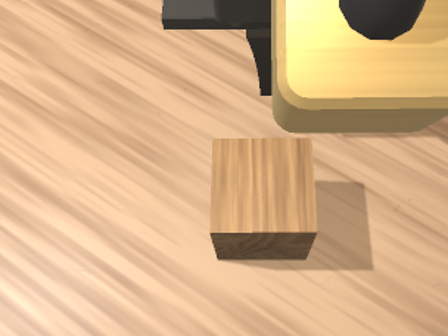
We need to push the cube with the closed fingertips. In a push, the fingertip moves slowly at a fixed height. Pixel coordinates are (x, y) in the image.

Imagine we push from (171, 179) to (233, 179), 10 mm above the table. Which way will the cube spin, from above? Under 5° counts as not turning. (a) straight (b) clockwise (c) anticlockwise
b
